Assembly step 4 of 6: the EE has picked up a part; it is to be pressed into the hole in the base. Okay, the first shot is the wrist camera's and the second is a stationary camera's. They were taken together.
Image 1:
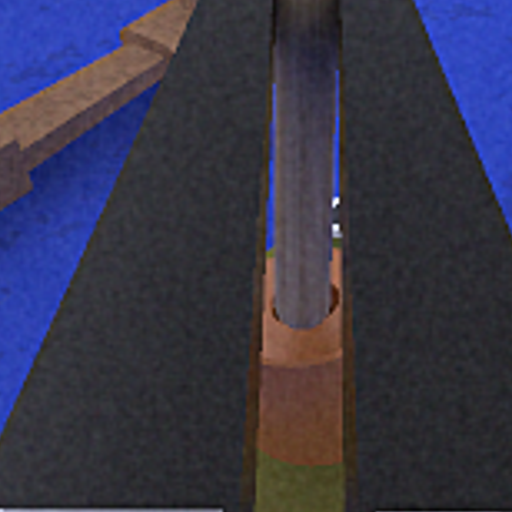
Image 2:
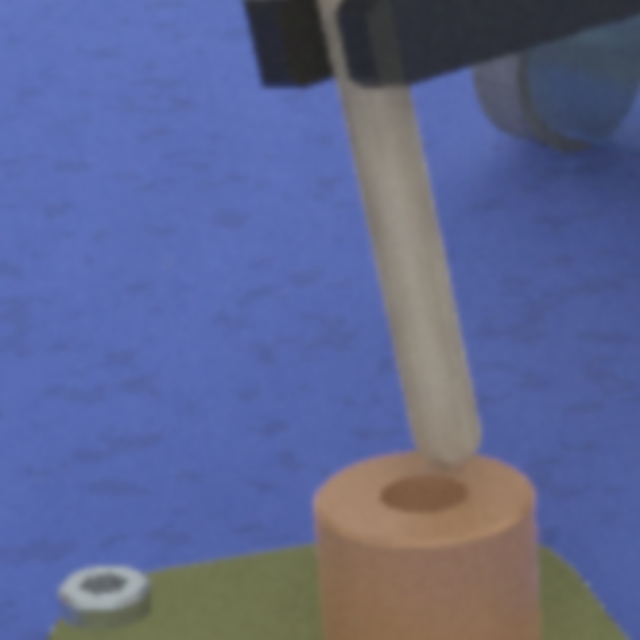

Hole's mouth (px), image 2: x=423, y=494
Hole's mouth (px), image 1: x=305, y=301
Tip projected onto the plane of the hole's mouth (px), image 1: x=303, y=329
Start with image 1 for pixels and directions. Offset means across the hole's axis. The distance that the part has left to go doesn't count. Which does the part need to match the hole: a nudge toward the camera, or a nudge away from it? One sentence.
It needs a nudge away from the camera.
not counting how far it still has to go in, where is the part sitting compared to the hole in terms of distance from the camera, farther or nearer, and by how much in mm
nearer, 4 mm
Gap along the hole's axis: 1 mm
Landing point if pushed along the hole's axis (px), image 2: x=454, y=474
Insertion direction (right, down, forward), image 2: [0.00, 0.87, 0.50]
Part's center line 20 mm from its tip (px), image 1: x=304, y=130
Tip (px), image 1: x=302, y=322
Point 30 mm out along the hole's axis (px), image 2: x=398, y=89
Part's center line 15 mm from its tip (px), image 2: x=411, y=265
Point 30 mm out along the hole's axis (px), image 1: x=244, y=10
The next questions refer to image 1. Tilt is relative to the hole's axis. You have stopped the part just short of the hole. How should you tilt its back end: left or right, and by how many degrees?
Left, 10°
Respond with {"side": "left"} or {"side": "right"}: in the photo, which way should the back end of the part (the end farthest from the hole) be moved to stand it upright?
{"side": "left"}
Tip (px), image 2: x=453, y=464
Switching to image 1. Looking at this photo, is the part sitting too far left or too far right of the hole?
It's sitting too far left.
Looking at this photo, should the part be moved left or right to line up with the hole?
It should be moved right.
